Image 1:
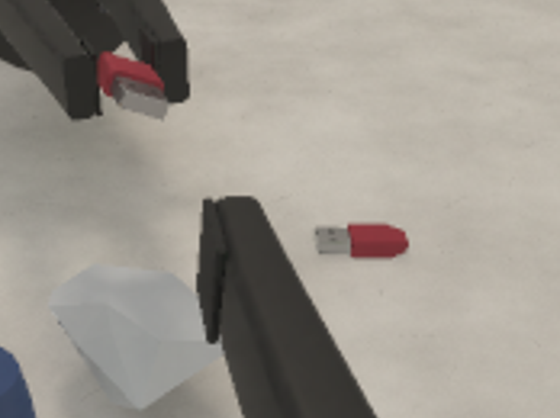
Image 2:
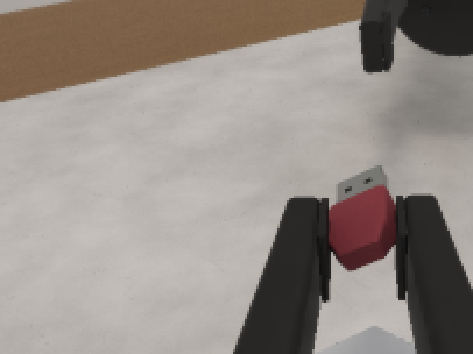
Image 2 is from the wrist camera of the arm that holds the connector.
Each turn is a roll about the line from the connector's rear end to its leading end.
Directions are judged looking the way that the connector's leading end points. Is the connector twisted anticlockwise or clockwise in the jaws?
anticlockwise
